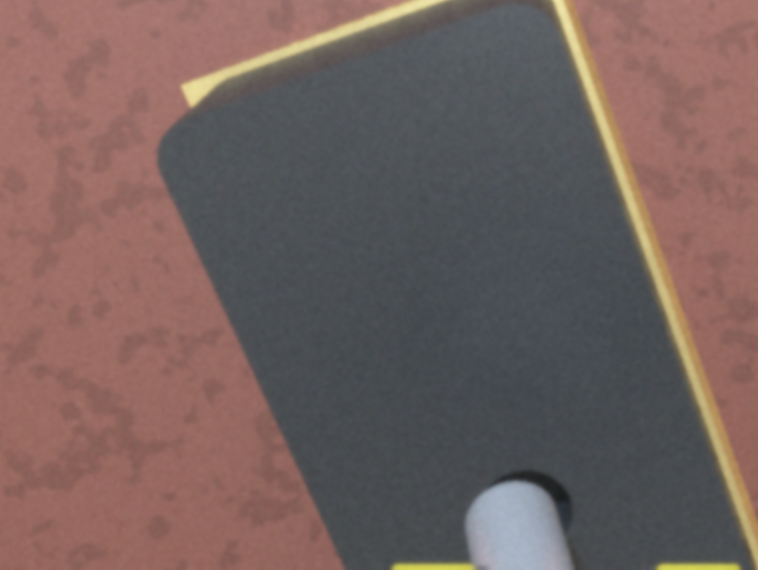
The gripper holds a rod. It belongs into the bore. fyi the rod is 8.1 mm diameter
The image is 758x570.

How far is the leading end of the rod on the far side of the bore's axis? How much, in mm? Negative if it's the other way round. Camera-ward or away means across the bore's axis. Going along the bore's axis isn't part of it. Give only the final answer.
-6.7
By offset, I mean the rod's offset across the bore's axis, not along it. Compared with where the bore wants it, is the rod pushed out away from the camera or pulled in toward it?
Pulled in
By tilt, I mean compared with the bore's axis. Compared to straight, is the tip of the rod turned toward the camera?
Yes
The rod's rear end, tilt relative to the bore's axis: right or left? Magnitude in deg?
right, 9 degrees
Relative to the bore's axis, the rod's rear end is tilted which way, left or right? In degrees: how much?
right, 9 degrees
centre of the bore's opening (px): [525, 512]
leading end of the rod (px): [511, 521]
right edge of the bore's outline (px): [572, 511]
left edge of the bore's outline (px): [478, 512]
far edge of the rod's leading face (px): [510, 560]
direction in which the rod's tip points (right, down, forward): [-0.19, -0.31, 0.93]
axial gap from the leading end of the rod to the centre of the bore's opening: 11.7 mm
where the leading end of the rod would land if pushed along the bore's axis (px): [512, 451]
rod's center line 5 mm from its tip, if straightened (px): [510, 556]
